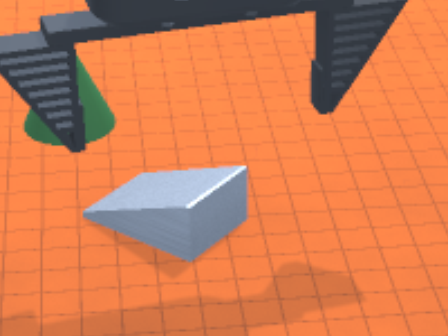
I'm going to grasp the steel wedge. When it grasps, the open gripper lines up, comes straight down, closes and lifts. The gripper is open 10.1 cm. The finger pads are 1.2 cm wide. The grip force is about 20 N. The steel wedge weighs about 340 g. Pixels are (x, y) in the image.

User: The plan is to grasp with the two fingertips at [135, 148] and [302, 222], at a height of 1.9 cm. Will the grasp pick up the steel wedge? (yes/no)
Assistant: no
